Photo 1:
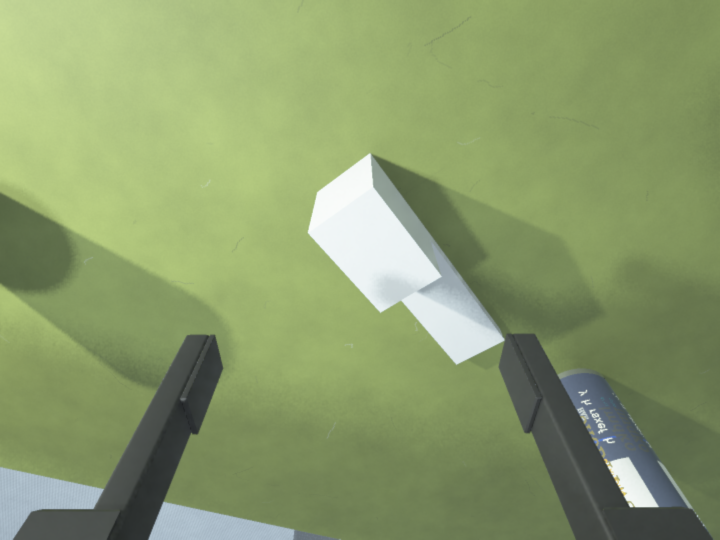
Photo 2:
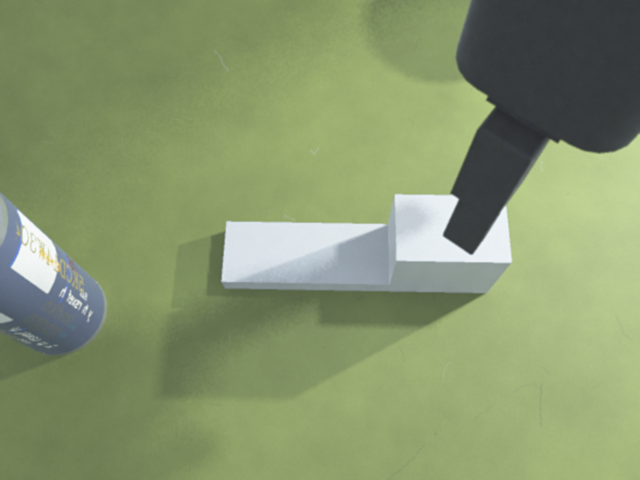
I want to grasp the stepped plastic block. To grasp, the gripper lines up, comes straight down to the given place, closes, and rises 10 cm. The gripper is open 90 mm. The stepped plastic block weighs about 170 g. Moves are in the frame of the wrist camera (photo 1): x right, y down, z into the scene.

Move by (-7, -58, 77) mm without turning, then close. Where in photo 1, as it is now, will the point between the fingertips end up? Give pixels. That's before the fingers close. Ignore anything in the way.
(346, 207)

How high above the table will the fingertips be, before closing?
42 mm

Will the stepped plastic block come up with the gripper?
No.

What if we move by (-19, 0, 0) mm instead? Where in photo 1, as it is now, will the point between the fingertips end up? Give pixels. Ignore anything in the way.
(301, 350)

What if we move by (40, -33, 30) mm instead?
(464, 251)

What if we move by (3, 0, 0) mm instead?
(370, 350)

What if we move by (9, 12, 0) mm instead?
(390, 387)

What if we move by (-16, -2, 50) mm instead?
(324, 324)

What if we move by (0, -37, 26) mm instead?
(360, 239)

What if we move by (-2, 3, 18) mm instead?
(354, 350)

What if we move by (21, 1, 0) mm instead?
(427, 354)
